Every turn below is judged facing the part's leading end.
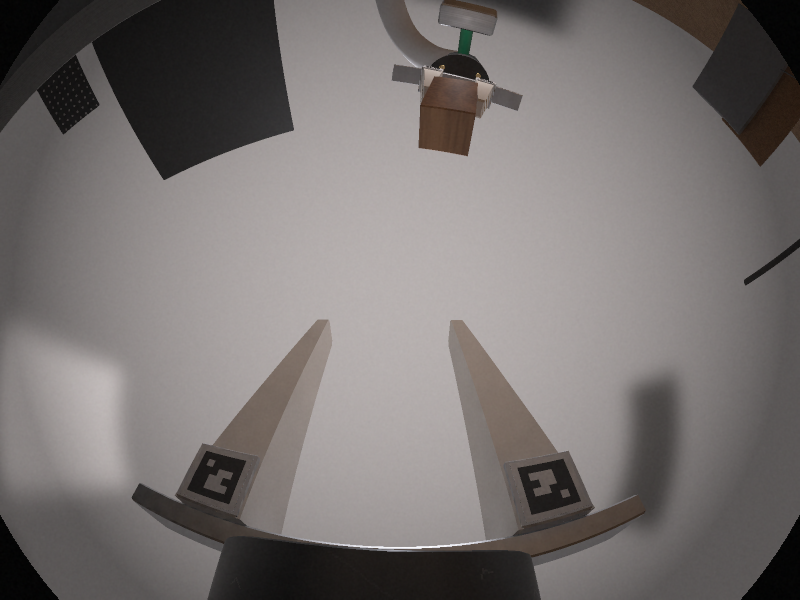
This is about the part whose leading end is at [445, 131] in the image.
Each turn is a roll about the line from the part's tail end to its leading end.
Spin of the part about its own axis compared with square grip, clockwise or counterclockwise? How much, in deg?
counterclockwise, 5 degrees
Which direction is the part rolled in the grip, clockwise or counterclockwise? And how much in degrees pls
counterclockwise, 5 degrees
